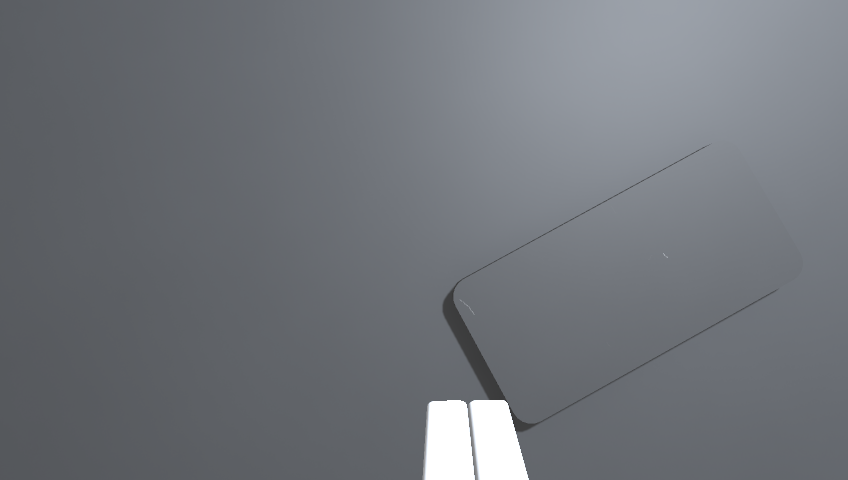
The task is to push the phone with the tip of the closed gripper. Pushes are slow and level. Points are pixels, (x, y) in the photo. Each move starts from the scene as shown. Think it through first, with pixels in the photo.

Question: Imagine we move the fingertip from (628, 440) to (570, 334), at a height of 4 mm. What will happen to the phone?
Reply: Center of mass: (624, 279)
Looking along the push, its line passes 33 mm left of the center of mass.
Pushing on the left turns it clockwise.
Answer: It slides, and turns clockwise by about 20° (seen from above).

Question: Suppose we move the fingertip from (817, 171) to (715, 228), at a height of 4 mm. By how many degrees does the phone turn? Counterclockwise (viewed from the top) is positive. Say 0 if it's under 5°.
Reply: Center of mass: (624, 279)
The line of the push goes through the center of mass.
That leaves almost no lever to turn it.
Answer: 0
